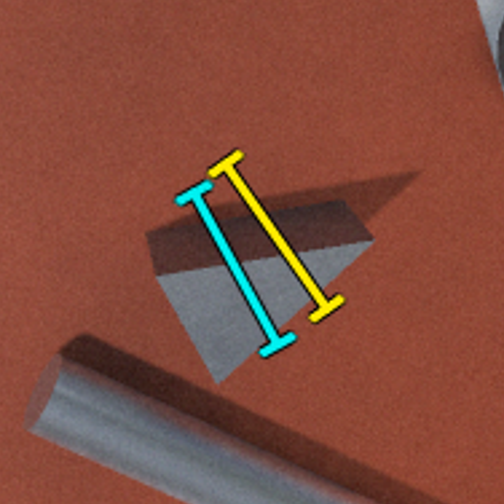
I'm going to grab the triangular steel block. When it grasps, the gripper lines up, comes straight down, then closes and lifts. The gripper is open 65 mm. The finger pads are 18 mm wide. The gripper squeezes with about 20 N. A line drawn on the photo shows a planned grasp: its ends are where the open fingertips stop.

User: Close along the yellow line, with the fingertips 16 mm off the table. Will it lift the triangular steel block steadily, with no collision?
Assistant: Yes.
